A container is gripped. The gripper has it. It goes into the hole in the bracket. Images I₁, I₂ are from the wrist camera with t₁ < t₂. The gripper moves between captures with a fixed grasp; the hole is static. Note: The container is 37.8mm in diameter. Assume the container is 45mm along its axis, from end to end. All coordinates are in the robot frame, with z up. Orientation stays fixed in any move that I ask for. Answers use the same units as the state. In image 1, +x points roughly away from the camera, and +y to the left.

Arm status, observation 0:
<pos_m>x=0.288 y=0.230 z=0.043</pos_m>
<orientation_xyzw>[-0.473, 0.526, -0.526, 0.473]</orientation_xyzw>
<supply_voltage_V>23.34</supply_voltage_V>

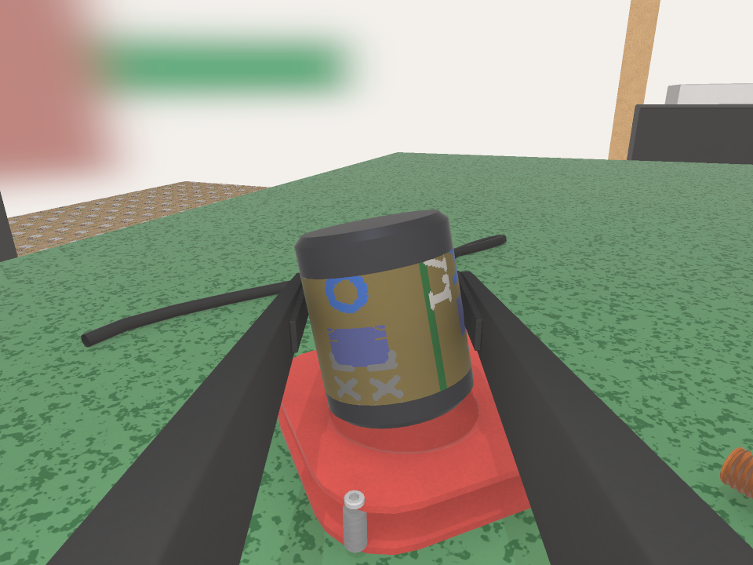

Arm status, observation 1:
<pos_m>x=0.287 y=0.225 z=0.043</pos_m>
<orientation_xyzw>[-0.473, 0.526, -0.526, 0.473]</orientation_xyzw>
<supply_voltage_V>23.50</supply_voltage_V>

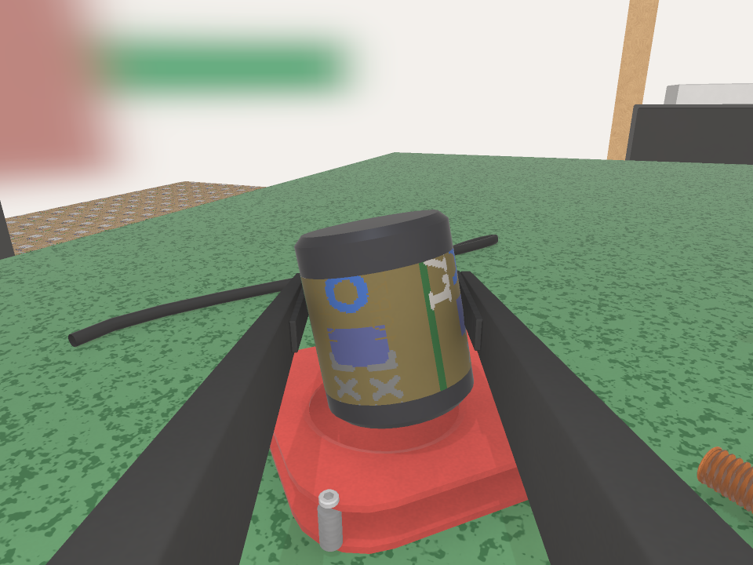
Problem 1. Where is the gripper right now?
x=0.287 y=0.225 z=0.043
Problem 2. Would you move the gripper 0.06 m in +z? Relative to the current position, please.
x=0.000 y=0.000 z=0.060
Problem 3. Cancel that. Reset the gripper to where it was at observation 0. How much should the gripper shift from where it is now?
x=0.001 y=0.005 z=0.000
